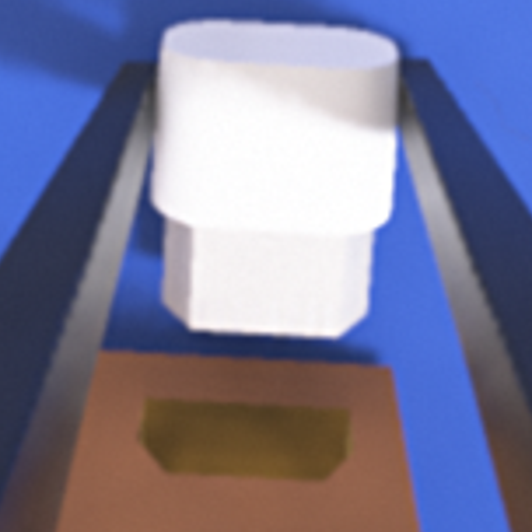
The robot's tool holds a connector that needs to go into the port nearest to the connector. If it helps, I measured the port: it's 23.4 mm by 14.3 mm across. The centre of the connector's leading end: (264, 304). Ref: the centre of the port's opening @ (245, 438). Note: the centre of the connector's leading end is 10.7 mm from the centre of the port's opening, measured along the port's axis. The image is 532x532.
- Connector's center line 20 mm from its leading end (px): (274, 139)
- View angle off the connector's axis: 63 degrees
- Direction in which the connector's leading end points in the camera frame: [-0.05, 0.97, 0.24]
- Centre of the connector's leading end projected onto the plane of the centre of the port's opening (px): (259, 387)
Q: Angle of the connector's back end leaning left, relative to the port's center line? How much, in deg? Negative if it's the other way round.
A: 0
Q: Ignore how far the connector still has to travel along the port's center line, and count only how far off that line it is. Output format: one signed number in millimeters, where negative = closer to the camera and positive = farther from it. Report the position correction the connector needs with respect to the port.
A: -11
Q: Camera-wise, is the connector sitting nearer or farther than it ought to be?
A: farther
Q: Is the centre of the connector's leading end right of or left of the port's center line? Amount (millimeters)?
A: 1 mm right
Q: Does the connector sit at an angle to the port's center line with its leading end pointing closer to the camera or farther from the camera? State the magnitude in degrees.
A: 0 degrees
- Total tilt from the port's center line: 0 degrees
